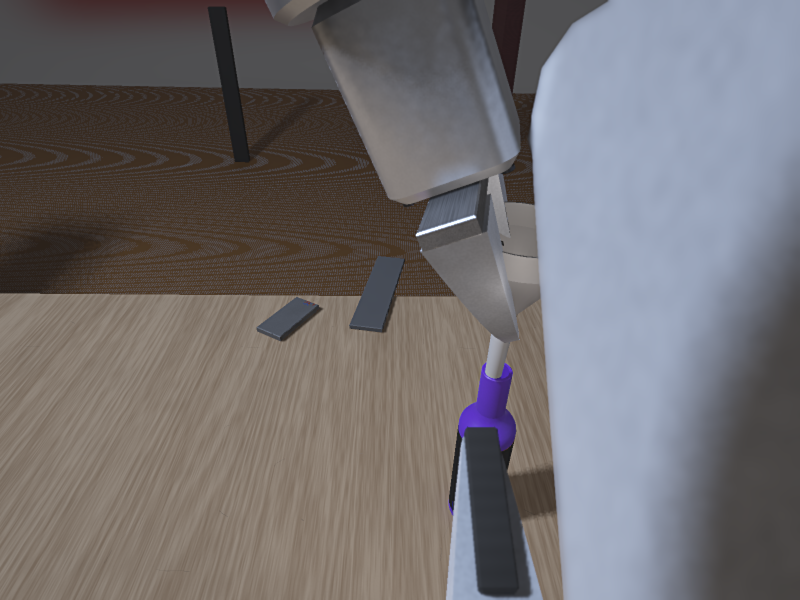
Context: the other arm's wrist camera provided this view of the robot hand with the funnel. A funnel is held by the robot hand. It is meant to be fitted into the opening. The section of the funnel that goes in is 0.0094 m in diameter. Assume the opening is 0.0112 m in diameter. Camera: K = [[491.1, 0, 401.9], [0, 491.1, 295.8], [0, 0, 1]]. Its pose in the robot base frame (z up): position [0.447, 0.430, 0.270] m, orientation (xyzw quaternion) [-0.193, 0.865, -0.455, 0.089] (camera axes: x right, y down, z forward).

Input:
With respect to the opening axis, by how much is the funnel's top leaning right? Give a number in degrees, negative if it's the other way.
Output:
1
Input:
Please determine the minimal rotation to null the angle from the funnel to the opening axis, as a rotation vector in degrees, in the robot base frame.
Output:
[-1, 1, 0]
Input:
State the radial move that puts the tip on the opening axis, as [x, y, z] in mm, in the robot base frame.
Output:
[-0.3, -8.0, 0.0]
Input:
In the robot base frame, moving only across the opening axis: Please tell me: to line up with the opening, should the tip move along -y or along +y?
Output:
-y
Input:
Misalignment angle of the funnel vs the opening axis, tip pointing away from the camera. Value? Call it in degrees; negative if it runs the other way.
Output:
-1
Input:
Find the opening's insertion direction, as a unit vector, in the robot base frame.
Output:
[0.00, 0.00, -1.00]
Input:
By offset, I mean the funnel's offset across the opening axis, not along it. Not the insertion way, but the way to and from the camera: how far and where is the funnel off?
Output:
8 mm too close to the camera
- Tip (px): [493, 372]
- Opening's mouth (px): [497, 370]
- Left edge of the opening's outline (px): [485, 367]
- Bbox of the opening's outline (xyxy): [485, 362, 509, 378]
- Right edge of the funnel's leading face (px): [501, 374]
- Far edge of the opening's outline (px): [498, 362]
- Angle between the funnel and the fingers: 27 degrees
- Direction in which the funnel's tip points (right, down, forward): [-0.05, 0.83, 0.56]
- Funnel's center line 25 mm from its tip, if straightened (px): [500, 329]
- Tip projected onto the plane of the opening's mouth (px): [491, 380]
